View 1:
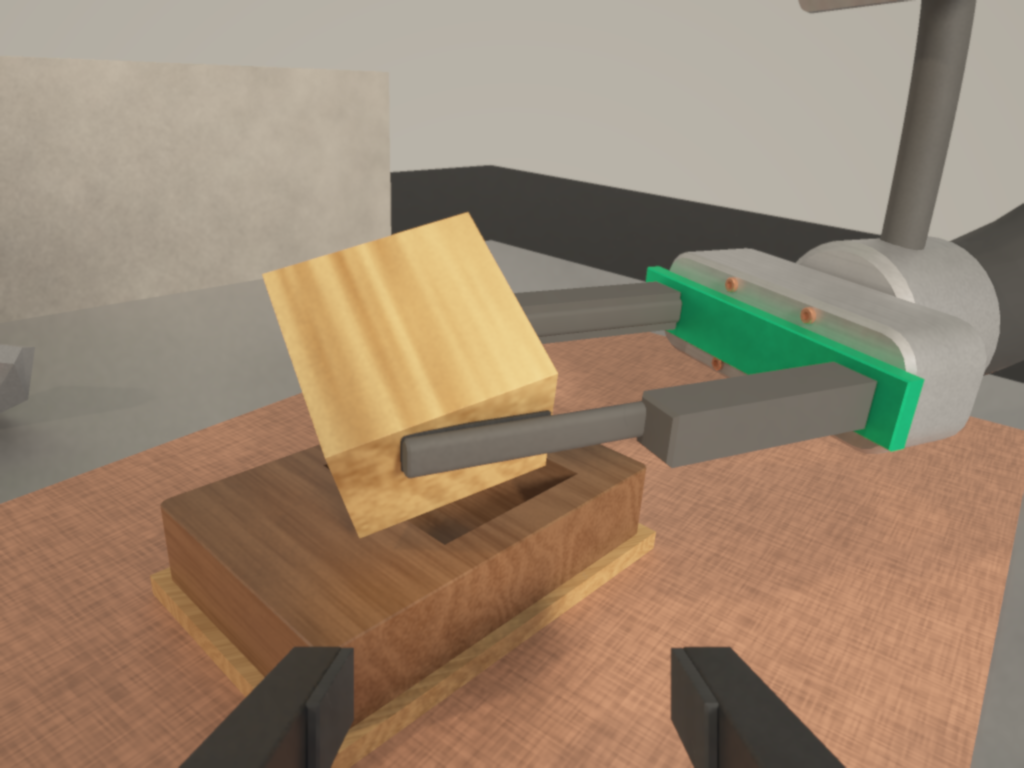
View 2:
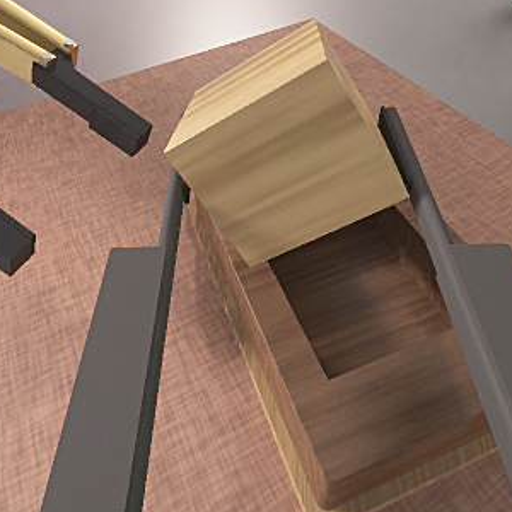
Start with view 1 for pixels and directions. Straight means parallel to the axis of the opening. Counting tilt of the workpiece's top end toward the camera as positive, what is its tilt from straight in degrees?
35°
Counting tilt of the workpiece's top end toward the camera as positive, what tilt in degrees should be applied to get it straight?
-35°
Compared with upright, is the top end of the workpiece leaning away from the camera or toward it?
toward
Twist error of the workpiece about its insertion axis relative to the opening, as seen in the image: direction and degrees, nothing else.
clockwise 21°
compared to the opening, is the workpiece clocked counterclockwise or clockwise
clockwise
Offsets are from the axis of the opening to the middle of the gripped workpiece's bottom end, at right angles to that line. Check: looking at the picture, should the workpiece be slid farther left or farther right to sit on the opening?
Farther right
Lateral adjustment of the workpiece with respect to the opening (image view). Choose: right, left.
Right
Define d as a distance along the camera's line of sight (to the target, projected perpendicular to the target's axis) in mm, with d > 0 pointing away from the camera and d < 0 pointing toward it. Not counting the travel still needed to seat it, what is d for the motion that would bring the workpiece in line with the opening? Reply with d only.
18
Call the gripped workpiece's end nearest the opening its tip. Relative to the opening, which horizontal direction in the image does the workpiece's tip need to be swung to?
Left
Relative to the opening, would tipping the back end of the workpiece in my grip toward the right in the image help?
Yes
